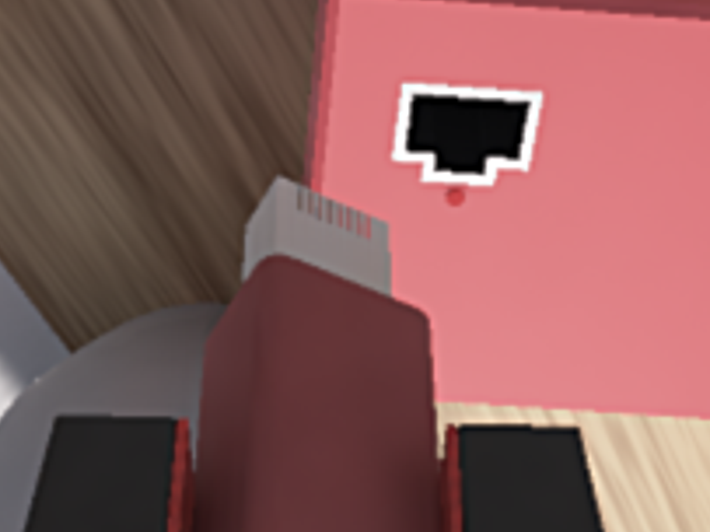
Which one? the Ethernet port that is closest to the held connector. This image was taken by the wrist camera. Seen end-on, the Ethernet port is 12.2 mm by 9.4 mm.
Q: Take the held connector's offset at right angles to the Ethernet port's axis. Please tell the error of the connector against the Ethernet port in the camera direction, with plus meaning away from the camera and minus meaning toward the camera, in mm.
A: -2 mm
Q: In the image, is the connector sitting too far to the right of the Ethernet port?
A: No
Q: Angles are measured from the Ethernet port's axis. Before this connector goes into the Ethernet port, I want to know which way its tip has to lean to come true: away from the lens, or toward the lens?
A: Away from the lens
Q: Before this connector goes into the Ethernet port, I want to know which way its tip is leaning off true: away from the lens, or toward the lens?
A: Toward the lens
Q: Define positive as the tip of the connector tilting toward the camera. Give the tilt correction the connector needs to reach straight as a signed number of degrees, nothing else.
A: -3.3
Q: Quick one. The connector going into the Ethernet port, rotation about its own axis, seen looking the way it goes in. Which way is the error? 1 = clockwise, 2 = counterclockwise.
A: 1
